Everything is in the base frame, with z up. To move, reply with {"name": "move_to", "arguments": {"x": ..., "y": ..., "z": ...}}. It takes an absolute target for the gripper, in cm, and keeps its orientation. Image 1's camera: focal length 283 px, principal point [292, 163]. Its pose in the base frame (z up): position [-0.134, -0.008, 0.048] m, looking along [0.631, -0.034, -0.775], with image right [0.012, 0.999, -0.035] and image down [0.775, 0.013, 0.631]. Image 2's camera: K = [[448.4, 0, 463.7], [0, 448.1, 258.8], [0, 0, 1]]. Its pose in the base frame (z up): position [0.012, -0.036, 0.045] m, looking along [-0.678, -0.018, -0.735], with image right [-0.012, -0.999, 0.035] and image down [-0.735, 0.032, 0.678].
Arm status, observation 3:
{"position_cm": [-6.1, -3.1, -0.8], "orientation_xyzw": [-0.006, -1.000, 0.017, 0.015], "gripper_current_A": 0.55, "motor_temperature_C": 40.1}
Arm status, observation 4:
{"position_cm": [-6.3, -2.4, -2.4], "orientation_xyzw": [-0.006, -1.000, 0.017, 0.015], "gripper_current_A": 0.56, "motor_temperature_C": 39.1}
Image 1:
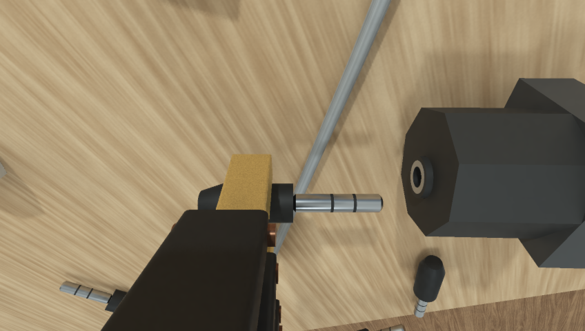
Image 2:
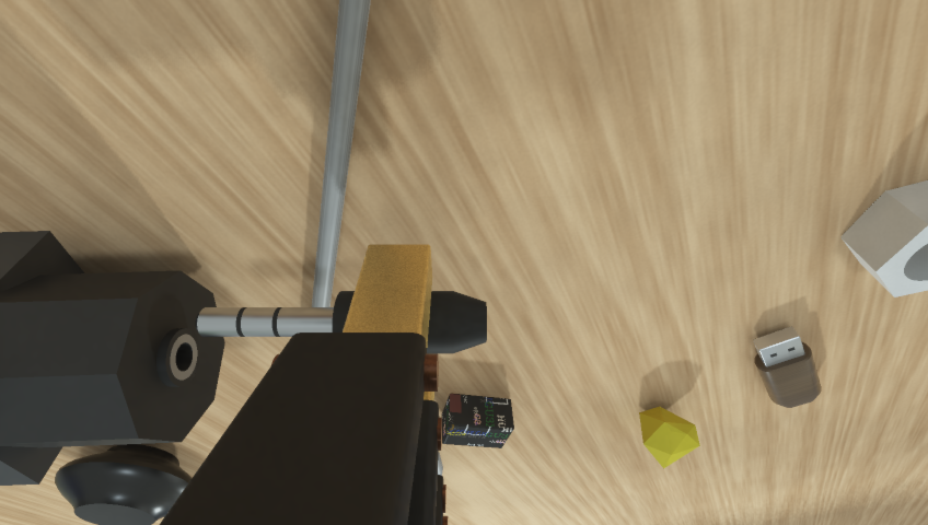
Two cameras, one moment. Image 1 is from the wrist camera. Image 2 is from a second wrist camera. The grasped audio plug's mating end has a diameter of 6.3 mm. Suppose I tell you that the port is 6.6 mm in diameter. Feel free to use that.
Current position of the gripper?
[-6.3, -2.4, -2.4]
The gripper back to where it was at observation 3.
{"name": "move_to", "arguments": {"x": -6.1, "y": -3.1, "z": -0.8}}
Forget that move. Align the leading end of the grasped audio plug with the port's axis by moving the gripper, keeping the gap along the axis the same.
{"name": "move_to", "arguments": {"x": -7.5, "y": -2.4, "z": -2.4}}
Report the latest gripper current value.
0.56 A
